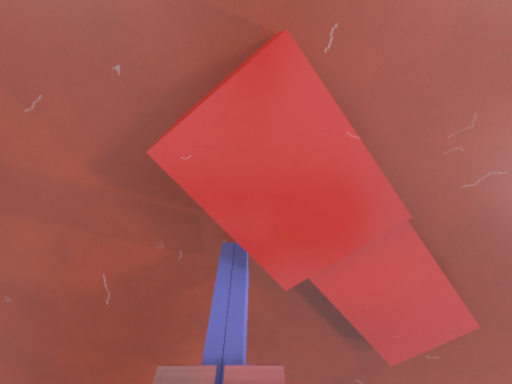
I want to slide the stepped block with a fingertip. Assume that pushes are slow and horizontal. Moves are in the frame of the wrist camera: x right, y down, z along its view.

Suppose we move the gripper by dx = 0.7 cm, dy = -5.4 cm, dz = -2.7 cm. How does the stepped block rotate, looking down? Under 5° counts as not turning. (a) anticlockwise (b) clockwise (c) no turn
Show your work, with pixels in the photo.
The push goes from [235, 261] to [248, 129].
In the photo, it goes mostly up.
The center of mass is at [324, 213]. Projected to the push's height, it's at [322, 209].
The push's line passes left of the center of mass.
Pushing up, left of the center of mass, turns it clockwise.
Answer: b
